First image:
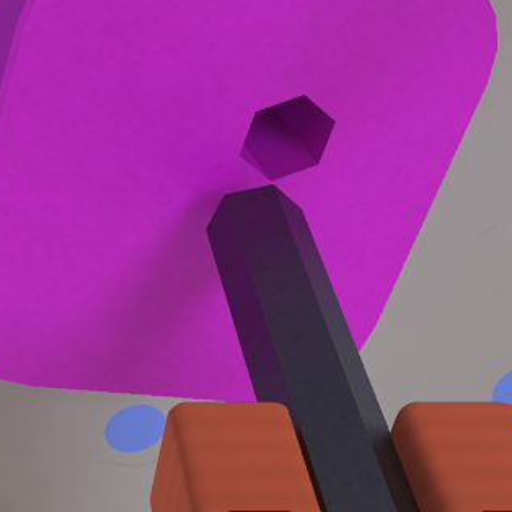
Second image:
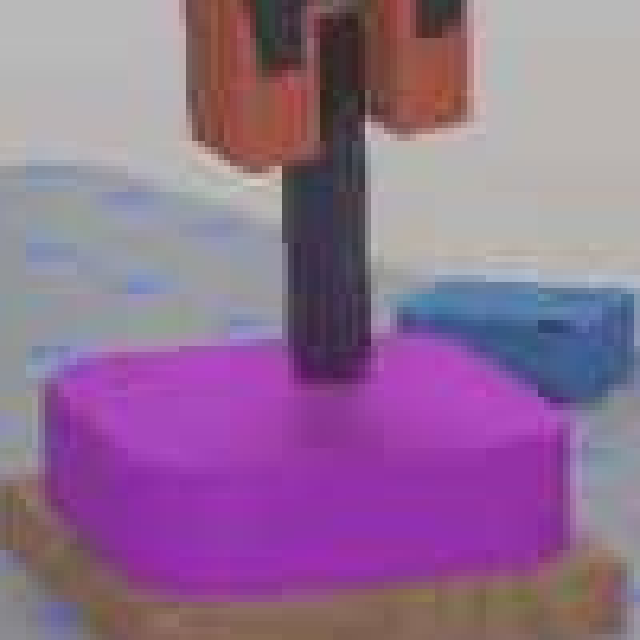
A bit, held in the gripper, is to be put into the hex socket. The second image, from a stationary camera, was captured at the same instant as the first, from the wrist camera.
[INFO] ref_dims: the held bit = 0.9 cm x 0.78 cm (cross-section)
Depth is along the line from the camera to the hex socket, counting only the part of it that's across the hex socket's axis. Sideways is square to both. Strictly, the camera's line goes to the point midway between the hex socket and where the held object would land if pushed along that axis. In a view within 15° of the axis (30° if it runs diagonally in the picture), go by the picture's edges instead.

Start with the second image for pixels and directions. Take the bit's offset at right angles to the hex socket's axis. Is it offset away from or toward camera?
Toward

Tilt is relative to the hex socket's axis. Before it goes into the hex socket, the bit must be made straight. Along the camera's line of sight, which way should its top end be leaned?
Away from the camera

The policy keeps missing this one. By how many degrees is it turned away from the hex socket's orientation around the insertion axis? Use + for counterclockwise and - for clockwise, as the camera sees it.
-2°
